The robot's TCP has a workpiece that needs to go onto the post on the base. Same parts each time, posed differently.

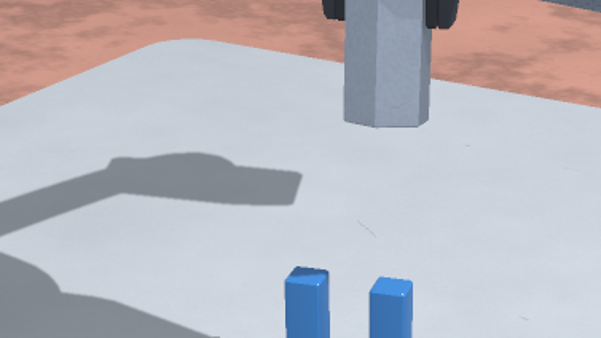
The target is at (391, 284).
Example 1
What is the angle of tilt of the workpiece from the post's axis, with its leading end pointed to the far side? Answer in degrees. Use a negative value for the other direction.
-10
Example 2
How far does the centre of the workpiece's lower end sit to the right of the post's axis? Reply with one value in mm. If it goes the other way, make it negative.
-1
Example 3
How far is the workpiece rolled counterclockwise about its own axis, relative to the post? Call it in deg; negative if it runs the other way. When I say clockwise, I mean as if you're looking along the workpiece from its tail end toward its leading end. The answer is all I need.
0
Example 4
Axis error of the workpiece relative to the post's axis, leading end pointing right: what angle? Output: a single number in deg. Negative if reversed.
-1

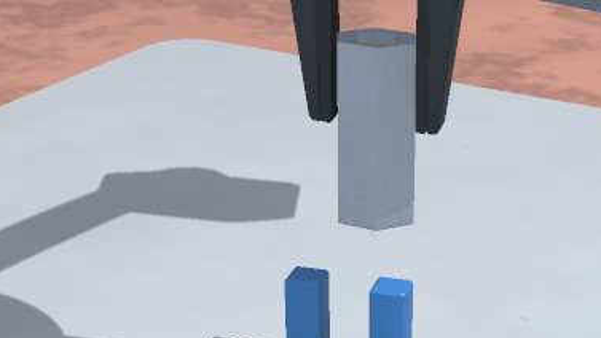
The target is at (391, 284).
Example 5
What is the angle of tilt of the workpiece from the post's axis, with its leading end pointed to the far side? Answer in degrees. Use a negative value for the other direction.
-3
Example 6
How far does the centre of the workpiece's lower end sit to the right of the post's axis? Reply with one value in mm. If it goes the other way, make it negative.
-3
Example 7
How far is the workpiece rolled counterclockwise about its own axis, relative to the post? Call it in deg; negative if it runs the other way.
16
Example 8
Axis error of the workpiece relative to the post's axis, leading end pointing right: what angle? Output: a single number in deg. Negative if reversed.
0

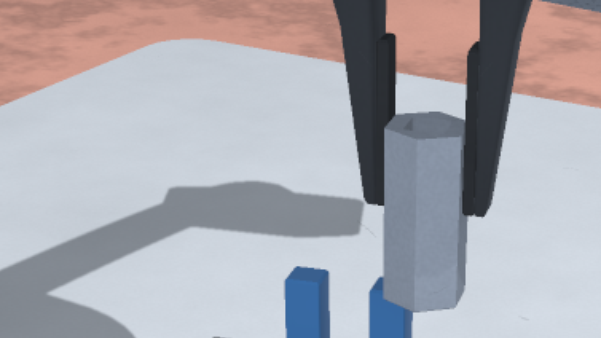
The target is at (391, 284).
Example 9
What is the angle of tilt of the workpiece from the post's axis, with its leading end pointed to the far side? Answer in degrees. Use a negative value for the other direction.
0
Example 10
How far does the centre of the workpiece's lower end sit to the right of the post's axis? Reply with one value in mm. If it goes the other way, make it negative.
6
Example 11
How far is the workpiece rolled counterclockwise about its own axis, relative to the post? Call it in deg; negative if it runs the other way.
0
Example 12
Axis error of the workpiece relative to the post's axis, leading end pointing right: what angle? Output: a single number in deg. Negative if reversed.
0

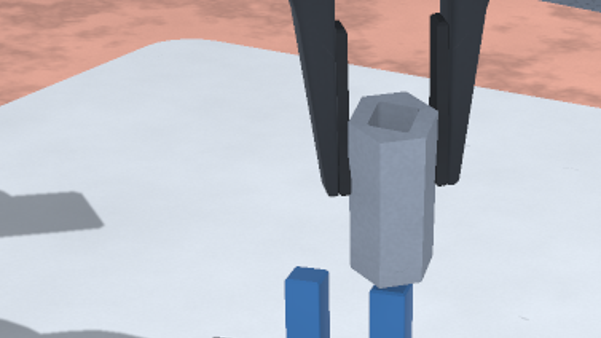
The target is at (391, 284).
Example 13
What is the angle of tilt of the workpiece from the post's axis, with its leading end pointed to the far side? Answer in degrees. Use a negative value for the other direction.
17
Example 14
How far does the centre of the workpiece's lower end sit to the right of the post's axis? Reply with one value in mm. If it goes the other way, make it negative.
0
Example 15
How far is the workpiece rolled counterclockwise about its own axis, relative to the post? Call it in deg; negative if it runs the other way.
-1
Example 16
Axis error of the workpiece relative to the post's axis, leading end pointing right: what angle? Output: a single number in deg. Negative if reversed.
0

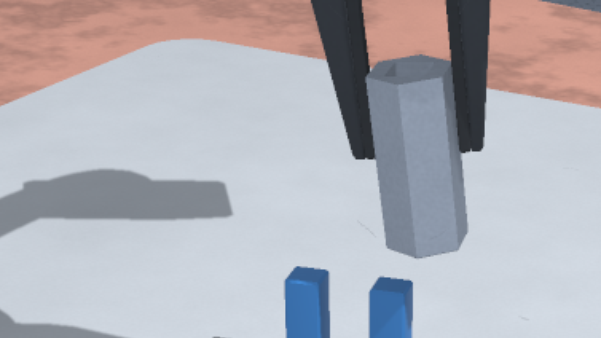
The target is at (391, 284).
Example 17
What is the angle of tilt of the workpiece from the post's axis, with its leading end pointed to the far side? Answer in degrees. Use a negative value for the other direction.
2
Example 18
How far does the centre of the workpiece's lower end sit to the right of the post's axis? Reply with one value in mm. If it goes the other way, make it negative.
6
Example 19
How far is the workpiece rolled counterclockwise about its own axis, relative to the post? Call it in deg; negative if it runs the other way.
-1
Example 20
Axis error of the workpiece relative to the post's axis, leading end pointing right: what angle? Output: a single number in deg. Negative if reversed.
7

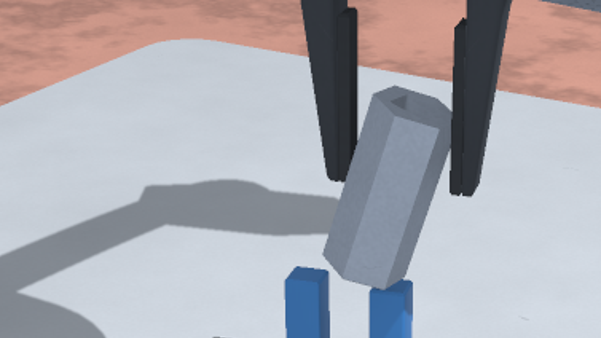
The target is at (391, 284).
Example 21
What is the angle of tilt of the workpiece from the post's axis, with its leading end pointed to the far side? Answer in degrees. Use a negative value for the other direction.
4
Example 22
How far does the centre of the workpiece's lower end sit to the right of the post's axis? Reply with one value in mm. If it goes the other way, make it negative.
-5
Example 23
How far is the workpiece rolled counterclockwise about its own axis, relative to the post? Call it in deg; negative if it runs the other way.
-15
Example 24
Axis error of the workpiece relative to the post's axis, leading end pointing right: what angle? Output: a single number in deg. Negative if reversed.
-16
